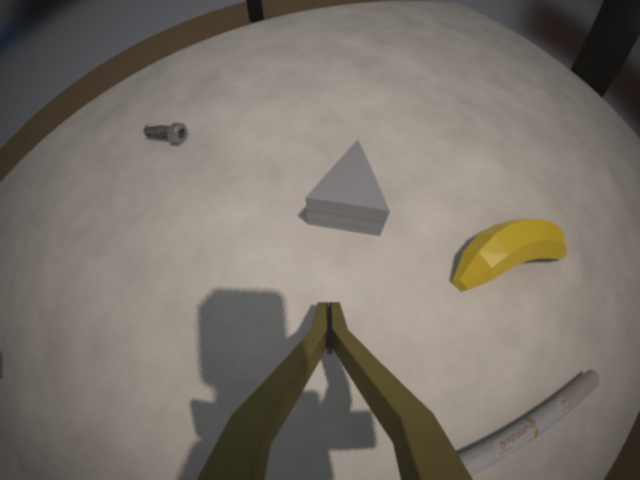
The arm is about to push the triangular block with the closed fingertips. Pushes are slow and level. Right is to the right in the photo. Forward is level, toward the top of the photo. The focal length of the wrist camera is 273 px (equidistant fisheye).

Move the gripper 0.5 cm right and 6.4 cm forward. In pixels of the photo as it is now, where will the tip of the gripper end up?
(335, 203)

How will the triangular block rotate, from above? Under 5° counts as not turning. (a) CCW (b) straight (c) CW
c

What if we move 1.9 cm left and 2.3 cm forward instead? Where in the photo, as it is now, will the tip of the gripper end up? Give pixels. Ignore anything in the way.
(291, 267)

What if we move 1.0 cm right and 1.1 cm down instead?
(346, 314)

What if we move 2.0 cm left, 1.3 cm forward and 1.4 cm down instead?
(291, 292)

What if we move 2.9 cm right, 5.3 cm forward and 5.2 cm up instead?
(396, 156)

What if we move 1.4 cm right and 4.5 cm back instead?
(358, 400)
